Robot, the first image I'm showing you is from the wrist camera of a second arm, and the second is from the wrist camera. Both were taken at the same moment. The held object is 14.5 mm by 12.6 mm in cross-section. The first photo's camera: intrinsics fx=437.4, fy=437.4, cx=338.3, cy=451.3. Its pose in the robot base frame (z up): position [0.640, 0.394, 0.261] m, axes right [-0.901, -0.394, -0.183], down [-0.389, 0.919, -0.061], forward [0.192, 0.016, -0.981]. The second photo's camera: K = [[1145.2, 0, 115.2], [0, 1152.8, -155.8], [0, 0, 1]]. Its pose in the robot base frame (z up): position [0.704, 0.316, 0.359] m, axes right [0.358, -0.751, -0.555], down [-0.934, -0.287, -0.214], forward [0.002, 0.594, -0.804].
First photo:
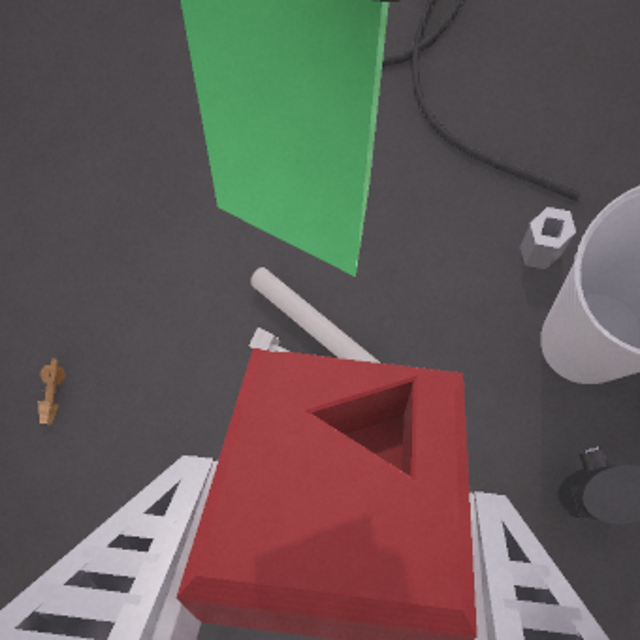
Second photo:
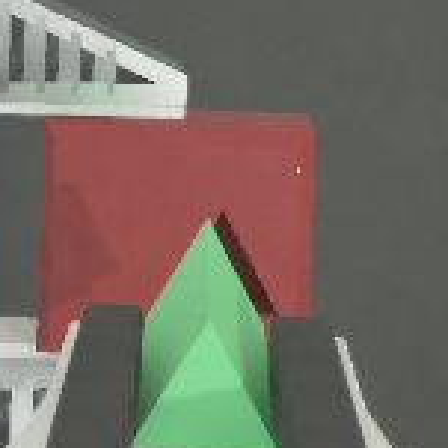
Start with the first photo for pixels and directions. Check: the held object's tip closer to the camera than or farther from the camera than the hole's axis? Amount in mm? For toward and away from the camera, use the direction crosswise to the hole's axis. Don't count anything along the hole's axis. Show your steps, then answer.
The first photo: tip at (314, 218), hole at (378, 419)
The second photo: tip at (205, 286), hole at (220, 278)
Let g be the gap along the axis, d the offset away from the first photo's camera, and s the offset to the right in the first photo
s ≈ -9.3 mm
In the first photo it looks 15.6 mm out along the axis: 0.61 g + 0.79 d + 0.09 s = 15.6
In the second photo it looks -2.0 mm across the axis (right is positive): 1.0 d - 0.06 s = -2.0
Solving: g = 30.3 mm, d = -2.6 mm
Final answer: 2.6 mm closer
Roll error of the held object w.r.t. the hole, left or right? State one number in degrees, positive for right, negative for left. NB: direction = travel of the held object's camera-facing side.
0
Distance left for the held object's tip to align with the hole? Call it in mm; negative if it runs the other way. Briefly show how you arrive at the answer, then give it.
Tip at (314, 218), hole at (378, 419)
Gap along the axis ≈ 30.5 mm
Pushed straight in, it lands at (313, 426)
Its miss has a component of 64.1 px left
Scale that way ≈ 6.86 px/mm
Offset = 64.1 / 6.86 = 9.3 mm
Final answer: -9.3
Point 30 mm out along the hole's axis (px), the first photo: (422, 218)
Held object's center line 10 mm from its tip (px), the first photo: (315, 69)
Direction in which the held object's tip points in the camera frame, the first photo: [-0.05, 0.54, 0.84]
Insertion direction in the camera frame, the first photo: [-0.05, 0.54, 0.84]
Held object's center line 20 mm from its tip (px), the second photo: (205, 352)
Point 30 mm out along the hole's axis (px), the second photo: (224, 362)
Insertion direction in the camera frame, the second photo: [0.08, 0.03, 1.00]
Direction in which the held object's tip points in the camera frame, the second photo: [0.08, 0.03, 1.00]
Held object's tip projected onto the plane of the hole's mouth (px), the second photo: (204, 215)
